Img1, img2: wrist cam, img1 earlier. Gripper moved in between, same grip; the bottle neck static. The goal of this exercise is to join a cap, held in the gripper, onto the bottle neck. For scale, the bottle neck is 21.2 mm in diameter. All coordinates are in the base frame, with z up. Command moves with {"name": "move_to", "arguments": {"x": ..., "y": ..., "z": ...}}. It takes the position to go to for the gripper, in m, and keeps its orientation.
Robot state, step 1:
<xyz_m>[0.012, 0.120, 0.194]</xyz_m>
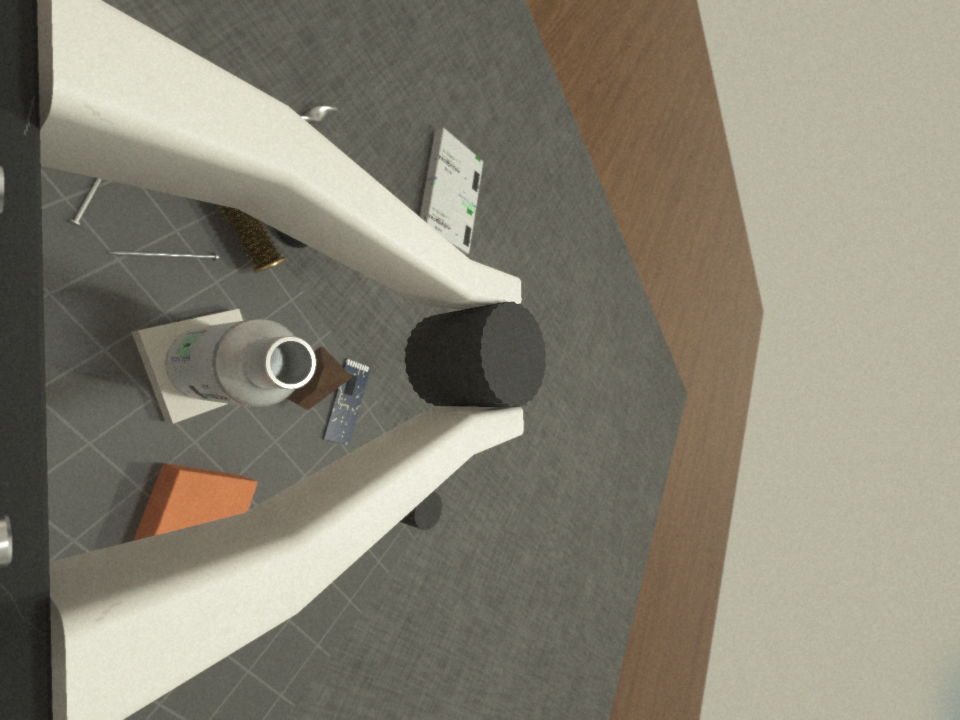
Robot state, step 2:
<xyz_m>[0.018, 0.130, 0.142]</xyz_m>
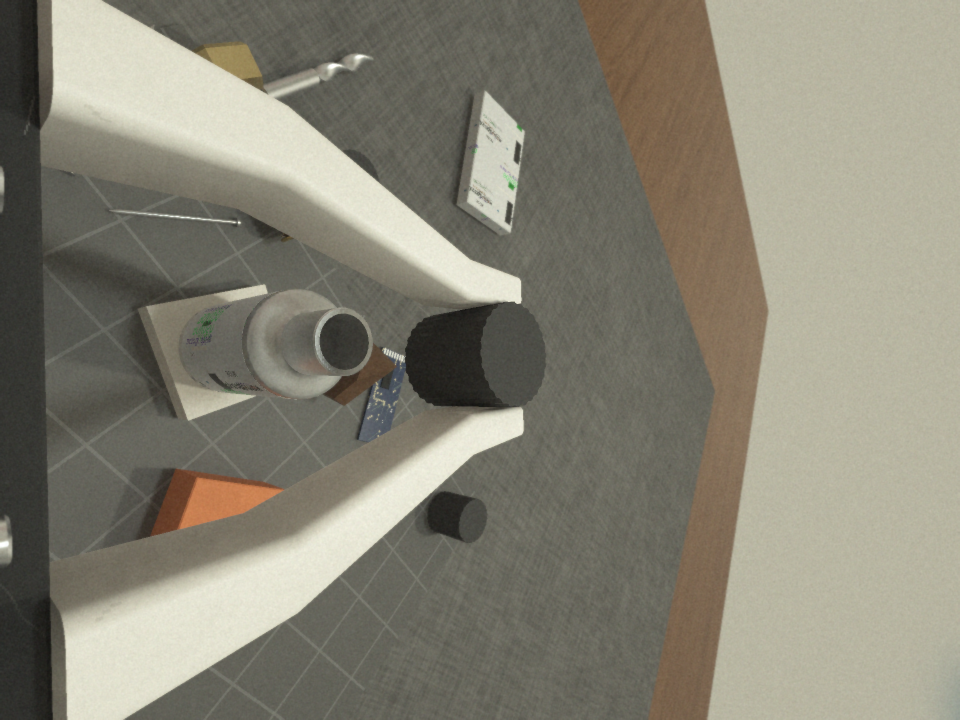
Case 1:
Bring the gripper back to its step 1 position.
{"name": "move_to", "arguments": {"x": 0.012, "y": 0.120, "z": 0.194}}

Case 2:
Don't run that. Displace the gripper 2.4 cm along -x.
{"name": "move_to", "arguments": {"x": -0.006, "y": 0.130, "z": 0.142}}
